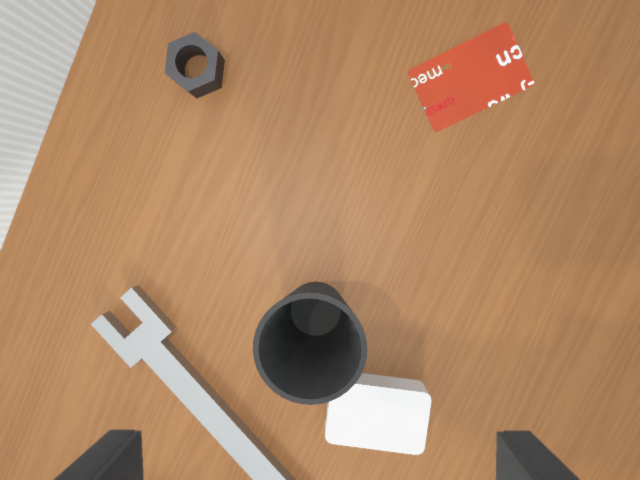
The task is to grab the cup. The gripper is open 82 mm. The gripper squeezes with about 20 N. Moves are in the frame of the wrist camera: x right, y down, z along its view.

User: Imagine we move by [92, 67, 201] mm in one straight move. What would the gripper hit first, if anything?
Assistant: Nothing

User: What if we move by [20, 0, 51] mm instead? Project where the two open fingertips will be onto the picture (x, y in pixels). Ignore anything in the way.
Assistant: [260, 389] and [488, 389]

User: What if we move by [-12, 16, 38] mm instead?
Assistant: [156, 452] and [406, 453]

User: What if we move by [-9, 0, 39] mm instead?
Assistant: [167, 402] and [415, 403]
